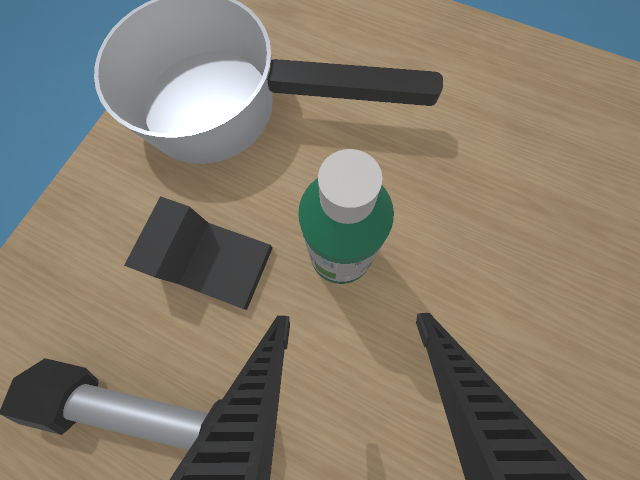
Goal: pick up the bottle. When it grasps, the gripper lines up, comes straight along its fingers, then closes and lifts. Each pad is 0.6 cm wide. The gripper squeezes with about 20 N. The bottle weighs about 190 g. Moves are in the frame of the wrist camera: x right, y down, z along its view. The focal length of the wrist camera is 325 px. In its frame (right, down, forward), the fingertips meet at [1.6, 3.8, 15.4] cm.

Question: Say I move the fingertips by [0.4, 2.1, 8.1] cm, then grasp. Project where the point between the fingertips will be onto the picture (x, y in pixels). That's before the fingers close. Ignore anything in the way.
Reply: [346, 320]

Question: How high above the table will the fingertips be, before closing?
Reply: 3.3 cm

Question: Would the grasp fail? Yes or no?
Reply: Yes

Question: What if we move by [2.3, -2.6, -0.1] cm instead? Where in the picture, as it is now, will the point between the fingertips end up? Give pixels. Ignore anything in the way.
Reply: [401, 264]

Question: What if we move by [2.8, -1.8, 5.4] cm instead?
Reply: [387, 271]
